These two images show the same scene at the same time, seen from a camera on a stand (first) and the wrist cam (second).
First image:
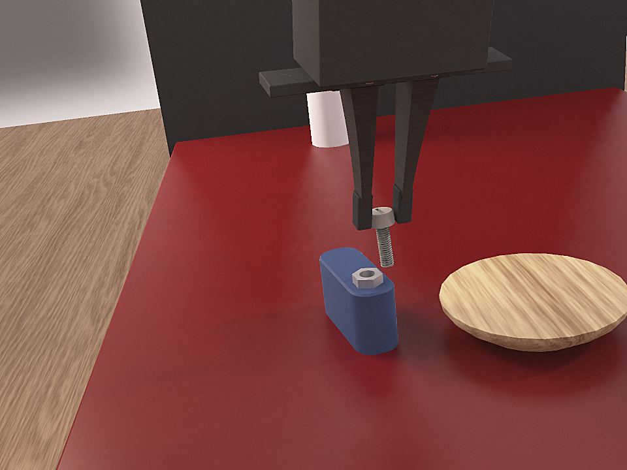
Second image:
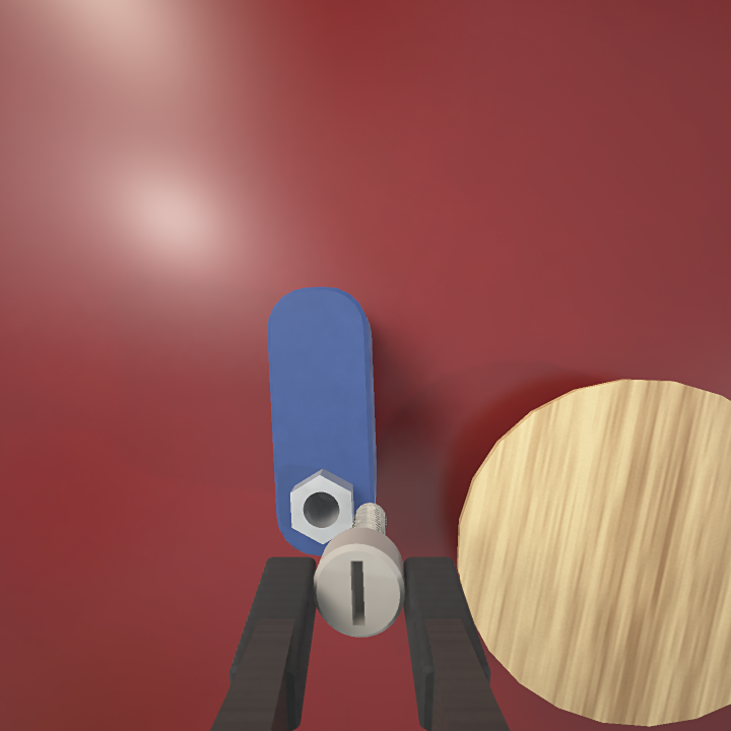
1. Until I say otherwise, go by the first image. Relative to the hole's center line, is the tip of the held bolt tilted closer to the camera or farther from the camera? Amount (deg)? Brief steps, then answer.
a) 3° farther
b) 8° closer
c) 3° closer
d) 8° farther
If it were straight, the held bolt would be seen about 65° from end-on
It's seen about 68° from end-on
Its tail end leans 68 - 65 = 3° farther from the camera, so its tip points closer to the camera
Final answer: c
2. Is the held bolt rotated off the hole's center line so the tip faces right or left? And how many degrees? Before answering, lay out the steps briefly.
Tip at (387, 264)
30 mm back along its center line: (380, 216)
If it were straight, that would be at (383, 217)
The difference has a component of 2.7 px left
At about 1.76 px/mm, that's 2.7 / 1.76 = 1.5 mm
Its tail end leans asin(1.5 / 30) = 3° that way, so its tip points right
Final answer: right, 3°
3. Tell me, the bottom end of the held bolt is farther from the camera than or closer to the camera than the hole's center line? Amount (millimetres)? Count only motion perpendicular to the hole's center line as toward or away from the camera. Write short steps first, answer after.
The first image: tip at (387, 264), hole at (367, 273)
The second image: tip at (370, 518), hole at (321, 509)
Let g be the gap along the axis, d the offset away from the first image's camera, and s the offset to the right in the first image
s ≈ 12.2 mm
In the first image it looks 4.1 mm out along the axis: 0.9 g + 0.43 d - 0.01 s = 4.1
In the second image it looks -2.4 mm out along the axis: 0.41 g - 0.91 d - 0.03 s = -2.4
Solving: g = 3.0 mm, d = 3.6 mm
Final answer: farther, 3.6 mm
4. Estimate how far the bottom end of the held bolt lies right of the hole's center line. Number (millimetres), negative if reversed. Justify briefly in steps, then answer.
Tip at (387, 264), hole at (367, 273)
Gap along the axis ≈ 3.0 mm
Pushed straight in, it lands at (387, 269)
Its miss has a component of 20.9 px right
Scale that way ≈ 1.72 px/mm
Offset = 20.9 / 1.72 = 12.2 mm
Final answer: 12.2
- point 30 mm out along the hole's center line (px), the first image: (362, 226)
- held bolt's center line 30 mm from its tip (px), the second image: (359, 581)
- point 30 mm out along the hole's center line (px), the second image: (295, 577)
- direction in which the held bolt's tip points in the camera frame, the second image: [0.09, 0.01, 1.00]
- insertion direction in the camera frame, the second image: [0.06, -0.05, 1.00]
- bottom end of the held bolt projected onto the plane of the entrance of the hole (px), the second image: (370, 513)
